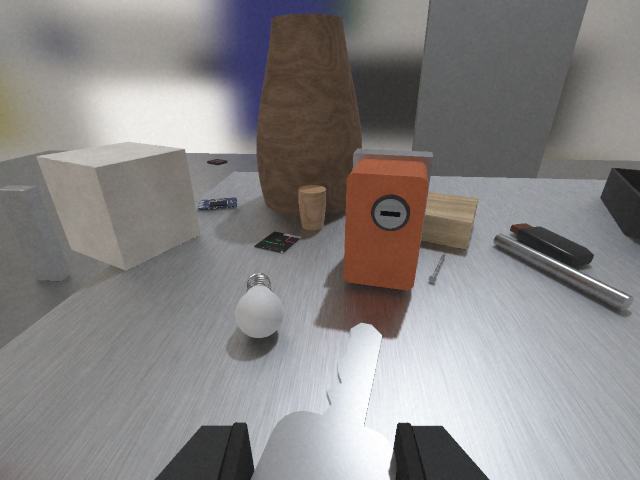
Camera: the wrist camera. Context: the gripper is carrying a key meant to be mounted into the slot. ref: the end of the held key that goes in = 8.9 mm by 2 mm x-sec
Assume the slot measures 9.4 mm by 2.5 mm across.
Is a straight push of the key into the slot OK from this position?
Not yet. Swing the key's rear end 2.5° to the right and 3.2° toward the viewer, pivoting on its tip. Shift the key 1 mm away from the viewer. Then slide it straight in.
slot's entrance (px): (390, 213)
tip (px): (366, 326)
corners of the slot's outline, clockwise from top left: (380, 210), (400, 212), (400, 217), (380, 215)
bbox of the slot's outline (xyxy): [380, 210, 400, 217]
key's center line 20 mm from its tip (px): (348, 392)
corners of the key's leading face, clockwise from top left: (361, 322), (371, 324), (371, 330), (360, 328)
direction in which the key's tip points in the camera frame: [0.29, -0.47, 0.83]
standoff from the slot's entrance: 84 mm
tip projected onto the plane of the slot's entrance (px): (389, 212)
